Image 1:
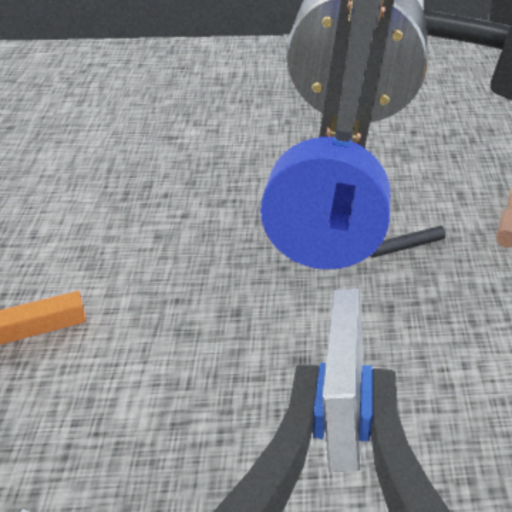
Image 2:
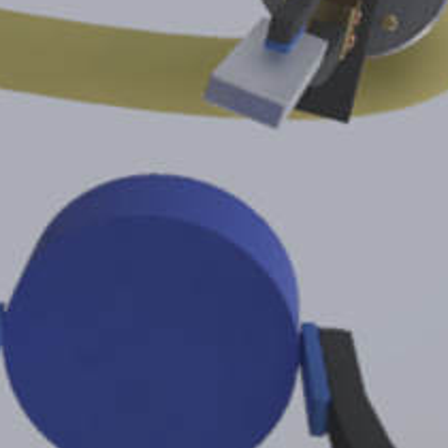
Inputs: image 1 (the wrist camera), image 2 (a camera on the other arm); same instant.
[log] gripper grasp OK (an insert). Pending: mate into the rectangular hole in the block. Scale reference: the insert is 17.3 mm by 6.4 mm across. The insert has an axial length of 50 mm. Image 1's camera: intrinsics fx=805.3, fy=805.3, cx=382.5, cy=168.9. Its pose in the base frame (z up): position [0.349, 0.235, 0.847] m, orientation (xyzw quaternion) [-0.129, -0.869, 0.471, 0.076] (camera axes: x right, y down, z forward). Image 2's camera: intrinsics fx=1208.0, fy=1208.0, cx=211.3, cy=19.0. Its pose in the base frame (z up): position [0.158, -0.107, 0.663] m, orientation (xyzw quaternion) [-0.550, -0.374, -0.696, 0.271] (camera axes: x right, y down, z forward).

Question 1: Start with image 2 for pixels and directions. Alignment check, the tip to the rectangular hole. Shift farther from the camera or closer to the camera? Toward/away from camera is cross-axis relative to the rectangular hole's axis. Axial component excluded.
Farther

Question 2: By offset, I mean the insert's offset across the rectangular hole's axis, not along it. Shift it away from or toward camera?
Away

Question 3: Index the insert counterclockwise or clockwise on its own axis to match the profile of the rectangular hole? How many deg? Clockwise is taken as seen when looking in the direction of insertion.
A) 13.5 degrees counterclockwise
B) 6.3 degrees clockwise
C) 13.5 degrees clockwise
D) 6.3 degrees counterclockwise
C

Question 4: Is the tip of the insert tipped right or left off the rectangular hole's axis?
Left

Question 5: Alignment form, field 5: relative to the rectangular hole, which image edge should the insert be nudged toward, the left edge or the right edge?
Left edge

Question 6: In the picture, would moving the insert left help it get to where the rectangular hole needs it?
Yes

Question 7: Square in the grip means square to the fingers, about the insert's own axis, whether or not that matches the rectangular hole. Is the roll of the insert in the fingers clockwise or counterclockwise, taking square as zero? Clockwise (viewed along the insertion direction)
Counterclockwise
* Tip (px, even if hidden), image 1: (348, 319)
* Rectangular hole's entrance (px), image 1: (342, 207)
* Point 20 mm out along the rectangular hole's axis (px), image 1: (337, 238)
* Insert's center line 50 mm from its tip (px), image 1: (341, 434)
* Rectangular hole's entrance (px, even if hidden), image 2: (191, 273)
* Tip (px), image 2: (244, 102)
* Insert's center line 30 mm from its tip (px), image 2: (274, 62)
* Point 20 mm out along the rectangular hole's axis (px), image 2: (202, 219)
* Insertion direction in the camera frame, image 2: [-0.07, 0.26, -0.96]
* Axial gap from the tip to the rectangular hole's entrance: 66.3 mm
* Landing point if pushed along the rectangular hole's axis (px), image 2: (224, 242)
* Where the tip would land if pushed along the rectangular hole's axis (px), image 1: (361, 198)
